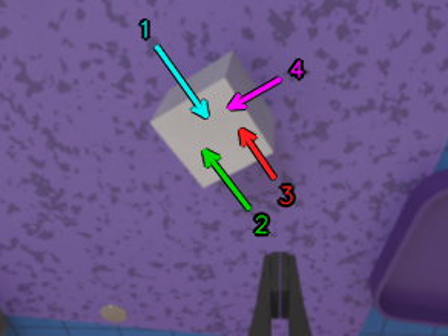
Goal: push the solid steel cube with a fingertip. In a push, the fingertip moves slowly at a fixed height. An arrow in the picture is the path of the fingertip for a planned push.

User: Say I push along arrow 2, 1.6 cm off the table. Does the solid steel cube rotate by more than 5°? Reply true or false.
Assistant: true
